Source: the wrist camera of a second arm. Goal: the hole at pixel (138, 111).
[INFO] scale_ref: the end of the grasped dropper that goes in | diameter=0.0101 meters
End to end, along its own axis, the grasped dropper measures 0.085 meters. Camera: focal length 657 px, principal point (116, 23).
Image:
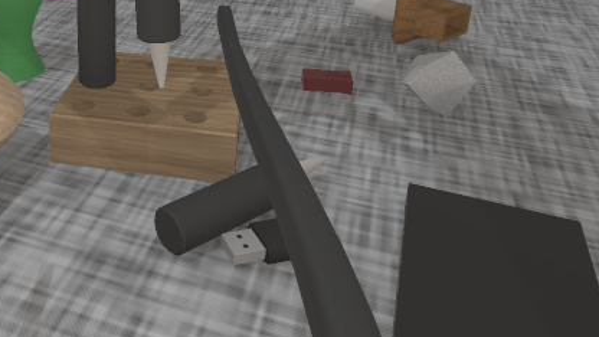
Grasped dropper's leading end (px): (161, 87)
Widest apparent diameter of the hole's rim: 24 px
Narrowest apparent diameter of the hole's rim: 11 px
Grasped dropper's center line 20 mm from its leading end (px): (159, 41)
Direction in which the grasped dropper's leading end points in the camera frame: [0.07, 0.96, 0.26]
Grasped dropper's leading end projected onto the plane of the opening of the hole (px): (160, 121)
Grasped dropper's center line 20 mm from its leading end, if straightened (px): (162, 43)

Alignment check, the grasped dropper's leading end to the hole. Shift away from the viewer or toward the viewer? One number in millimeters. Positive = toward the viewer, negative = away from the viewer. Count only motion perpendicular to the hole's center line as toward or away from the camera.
-9

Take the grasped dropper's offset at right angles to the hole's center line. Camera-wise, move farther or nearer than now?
Farther

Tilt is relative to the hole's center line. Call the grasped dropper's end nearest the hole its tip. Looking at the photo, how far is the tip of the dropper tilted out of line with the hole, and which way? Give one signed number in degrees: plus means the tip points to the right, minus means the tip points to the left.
4°

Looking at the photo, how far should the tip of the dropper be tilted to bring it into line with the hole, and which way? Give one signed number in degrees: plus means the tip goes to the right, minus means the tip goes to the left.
-4°
